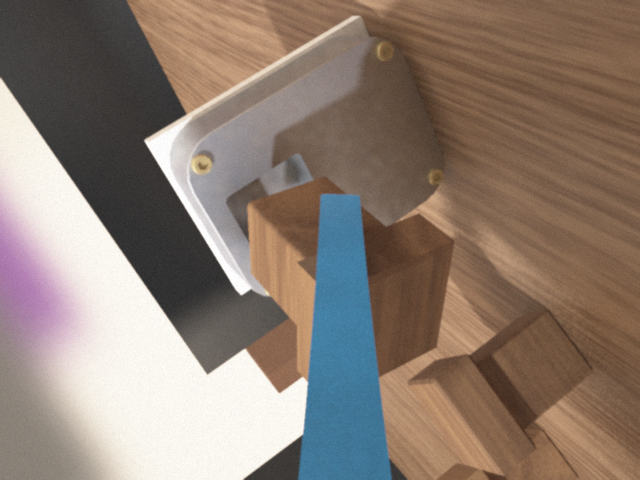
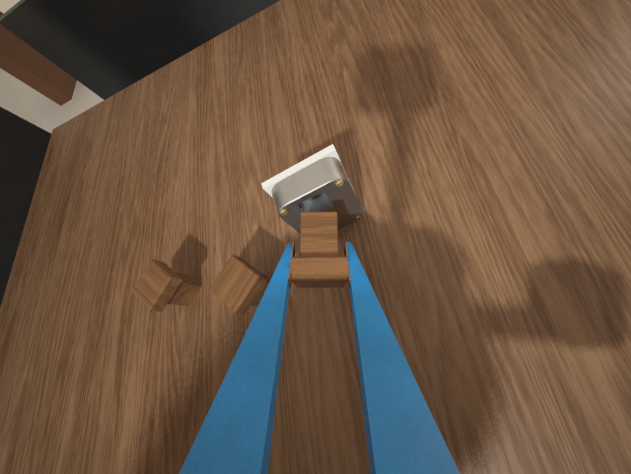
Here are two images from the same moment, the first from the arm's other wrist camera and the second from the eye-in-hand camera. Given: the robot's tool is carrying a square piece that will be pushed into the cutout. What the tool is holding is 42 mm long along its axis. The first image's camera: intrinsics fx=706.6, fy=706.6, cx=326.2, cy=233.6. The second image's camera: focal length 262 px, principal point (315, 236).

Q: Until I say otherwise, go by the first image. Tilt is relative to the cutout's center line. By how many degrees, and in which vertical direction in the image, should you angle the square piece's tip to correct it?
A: 17° down

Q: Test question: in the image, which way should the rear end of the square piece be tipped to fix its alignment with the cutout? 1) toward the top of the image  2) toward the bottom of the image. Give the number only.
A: 1

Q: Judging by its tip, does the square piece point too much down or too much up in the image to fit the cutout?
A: up

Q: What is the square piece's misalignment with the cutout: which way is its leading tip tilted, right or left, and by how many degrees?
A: Left, 10 degrees

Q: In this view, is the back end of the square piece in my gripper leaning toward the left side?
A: No

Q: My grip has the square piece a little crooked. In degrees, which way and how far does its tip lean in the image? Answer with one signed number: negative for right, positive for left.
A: 10°

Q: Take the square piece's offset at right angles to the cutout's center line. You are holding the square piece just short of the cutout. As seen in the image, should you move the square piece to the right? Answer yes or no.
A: Yes

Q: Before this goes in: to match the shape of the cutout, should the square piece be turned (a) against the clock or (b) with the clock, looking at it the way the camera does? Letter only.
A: a
